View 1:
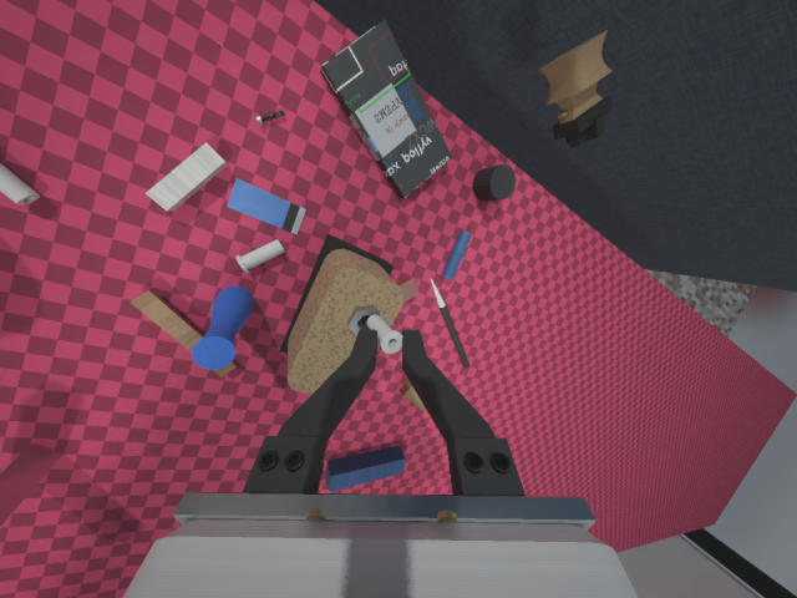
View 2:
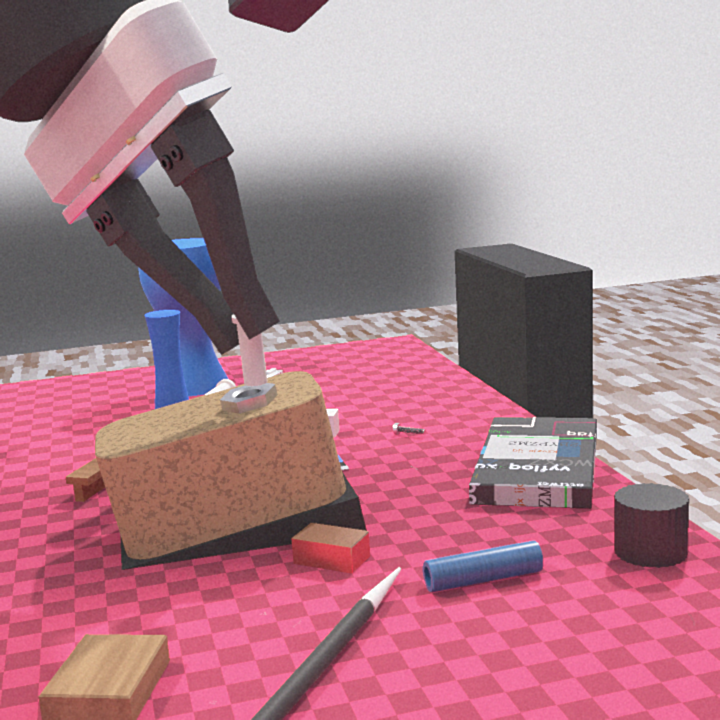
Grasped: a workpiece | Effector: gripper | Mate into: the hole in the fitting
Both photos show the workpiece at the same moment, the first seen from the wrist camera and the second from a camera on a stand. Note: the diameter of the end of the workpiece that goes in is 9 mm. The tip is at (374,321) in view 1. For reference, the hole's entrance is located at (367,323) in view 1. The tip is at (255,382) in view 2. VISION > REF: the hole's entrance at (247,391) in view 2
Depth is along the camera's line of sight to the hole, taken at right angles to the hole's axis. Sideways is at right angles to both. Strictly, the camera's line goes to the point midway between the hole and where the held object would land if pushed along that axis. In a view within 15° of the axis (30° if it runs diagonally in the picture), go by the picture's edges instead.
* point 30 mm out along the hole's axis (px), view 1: (381,353)
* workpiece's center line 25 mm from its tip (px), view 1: (391,341)
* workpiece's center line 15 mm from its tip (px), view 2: (251,345)
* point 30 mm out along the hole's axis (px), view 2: (227,318)
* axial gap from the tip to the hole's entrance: 3.3 mm
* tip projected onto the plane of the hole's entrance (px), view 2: (257,390)
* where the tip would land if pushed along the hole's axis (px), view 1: (372,319)
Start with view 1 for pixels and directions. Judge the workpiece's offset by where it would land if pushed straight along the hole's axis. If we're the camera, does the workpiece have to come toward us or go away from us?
away from us
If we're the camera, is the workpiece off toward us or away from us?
toward us
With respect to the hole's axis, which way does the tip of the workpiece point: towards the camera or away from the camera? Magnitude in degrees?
away, 4 deg
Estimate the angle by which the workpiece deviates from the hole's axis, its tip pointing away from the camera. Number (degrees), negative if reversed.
+4
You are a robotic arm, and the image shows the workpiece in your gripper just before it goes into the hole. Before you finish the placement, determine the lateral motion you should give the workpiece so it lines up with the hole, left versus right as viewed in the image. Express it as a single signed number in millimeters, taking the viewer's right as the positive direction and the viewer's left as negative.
-4.3 mm
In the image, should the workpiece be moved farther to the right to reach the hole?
No
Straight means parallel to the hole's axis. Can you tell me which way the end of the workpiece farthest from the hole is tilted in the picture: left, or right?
Right
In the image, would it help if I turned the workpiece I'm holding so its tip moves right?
Yes
